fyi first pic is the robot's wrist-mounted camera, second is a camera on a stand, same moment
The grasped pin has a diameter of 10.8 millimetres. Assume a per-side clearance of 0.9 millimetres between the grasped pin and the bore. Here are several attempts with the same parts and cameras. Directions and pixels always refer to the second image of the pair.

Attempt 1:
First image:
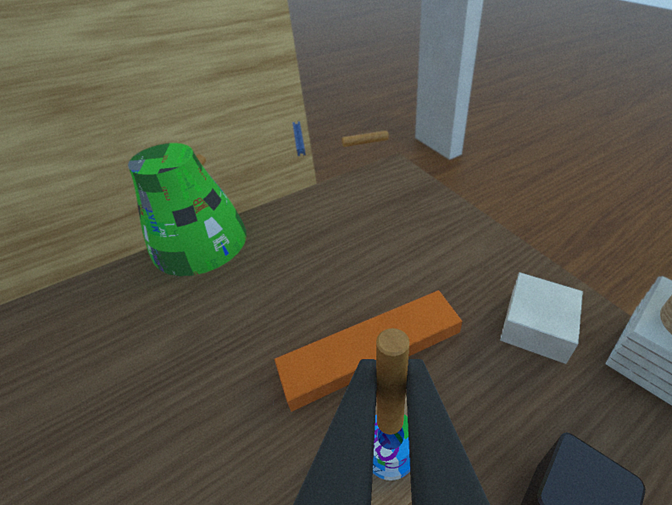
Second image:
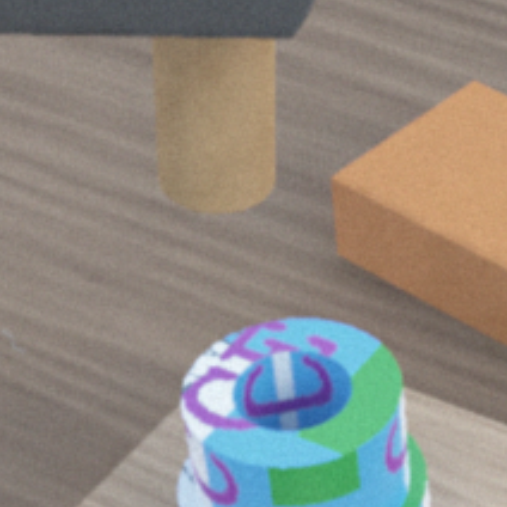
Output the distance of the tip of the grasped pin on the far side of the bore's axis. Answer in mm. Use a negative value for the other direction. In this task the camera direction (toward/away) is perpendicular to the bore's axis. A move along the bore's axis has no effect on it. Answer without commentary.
-1.0
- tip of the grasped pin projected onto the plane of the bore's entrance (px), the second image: (247, 402)

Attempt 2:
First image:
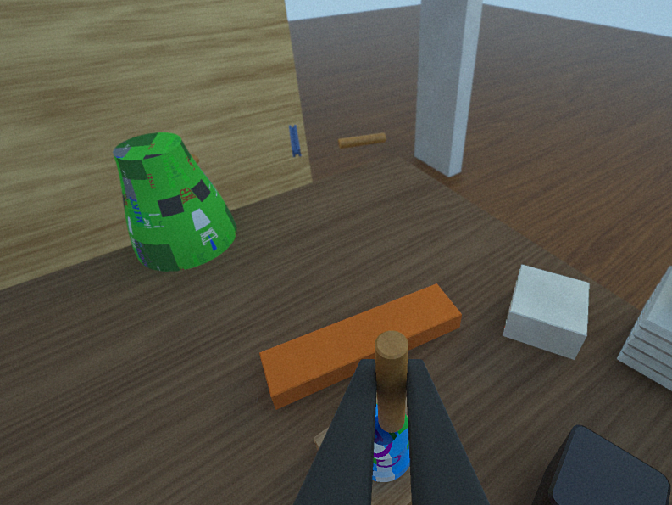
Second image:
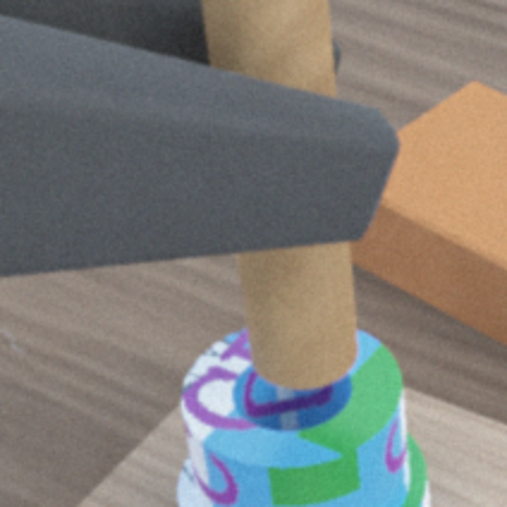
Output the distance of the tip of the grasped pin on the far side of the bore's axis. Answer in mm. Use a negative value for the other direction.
-3.2
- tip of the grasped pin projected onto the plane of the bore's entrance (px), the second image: (311, 408)
